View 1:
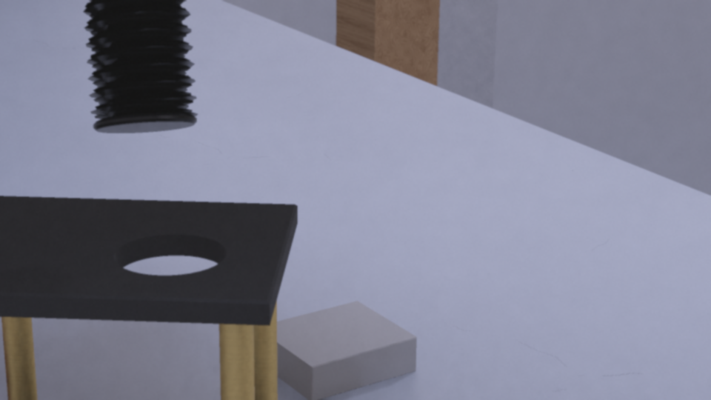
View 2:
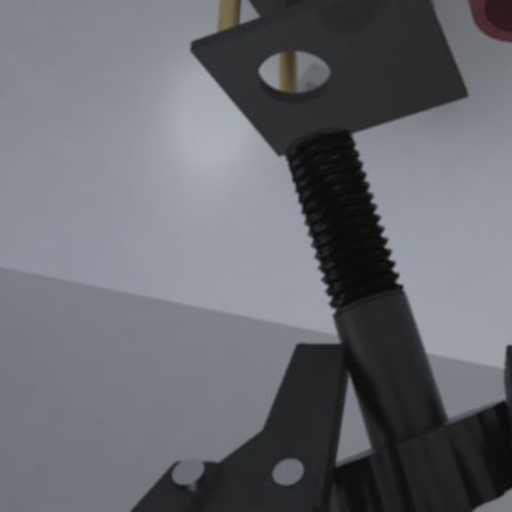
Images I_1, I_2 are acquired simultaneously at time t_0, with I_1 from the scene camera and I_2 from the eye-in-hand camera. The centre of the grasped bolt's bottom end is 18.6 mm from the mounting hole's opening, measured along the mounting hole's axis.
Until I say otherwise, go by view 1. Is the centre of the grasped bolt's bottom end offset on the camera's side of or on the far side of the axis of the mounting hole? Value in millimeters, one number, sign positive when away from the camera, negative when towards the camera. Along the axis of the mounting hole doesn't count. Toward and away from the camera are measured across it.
+4.4

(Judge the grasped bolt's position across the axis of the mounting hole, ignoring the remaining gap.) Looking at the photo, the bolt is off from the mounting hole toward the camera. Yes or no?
No

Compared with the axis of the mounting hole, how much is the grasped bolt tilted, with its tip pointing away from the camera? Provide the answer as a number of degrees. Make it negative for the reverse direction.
-22

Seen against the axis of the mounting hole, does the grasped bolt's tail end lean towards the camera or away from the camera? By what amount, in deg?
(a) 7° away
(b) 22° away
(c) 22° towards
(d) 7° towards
b

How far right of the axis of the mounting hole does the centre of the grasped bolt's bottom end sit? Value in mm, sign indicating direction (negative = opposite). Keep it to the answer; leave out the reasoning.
-3.0

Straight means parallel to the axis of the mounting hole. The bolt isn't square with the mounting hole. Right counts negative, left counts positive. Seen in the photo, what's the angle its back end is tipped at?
2°

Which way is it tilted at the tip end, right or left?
right
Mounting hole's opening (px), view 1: (170, 253)
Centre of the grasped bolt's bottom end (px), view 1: (145, 127)
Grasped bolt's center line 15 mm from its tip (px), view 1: (138, 27)
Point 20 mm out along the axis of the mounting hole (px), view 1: (165, 126)
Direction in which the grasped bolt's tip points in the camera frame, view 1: [0.08, 1.00, -0.04]
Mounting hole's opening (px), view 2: (295, 78)
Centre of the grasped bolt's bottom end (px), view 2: (318, 143)
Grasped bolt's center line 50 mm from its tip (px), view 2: (389, 368)
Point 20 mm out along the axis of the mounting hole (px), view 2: (295, 143)
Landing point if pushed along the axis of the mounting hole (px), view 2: (316, 83)
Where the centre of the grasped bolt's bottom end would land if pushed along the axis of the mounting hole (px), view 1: (150, 244)

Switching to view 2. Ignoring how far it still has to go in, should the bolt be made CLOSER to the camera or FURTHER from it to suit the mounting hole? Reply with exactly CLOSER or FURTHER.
CLOSER

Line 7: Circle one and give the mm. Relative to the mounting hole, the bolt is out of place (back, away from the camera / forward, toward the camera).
Back, away from the camera, 1.7 mm
